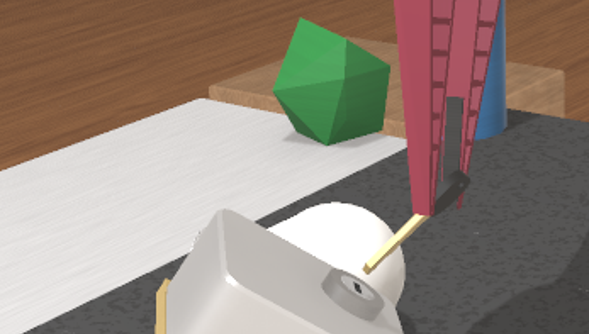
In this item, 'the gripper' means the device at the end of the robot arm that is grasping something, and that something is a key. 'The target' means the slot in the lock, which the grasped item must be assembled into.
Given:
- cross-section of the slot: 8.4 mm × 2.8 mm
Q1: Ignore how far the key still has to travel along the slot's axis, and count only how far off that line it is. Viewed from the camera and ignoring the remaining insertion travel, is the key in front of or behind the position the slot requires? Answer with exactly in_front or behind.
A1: in_front
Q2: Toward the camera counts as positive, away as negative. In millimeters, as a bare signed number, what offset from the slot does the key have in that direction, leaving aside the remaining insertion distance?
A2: 3.6
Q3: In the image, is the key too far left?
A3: Yes
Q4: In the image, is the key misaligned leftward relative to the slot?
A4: Yes
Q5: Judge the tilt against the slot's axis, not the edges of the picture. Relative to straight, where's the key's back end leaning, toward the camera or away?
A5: It's leaning away from the camera.
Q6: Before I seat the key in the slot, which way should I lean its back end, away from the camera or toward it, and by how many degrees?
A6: Toward the camera, by 7.6 degrees.
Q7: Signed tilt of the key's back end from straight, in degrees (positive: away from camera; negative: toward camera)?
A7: +7.6°
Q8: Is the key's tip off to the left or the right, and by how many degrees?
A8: The left, 11.1°
